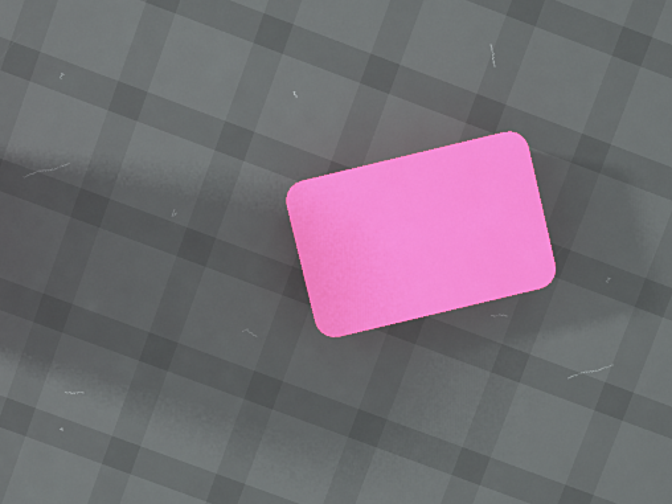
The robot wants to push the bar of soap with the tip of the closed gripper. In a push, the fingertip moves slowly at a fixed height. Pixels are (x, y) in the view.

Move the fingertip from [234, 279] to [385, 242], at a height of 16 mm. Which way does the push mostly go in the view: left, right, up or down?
right

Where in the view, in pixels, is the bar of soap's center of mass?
[417, 235]

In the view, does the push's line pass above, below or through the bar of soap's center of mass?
Through it

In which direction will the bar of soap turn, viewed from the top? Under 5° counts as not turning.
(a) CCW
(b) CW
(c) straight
c
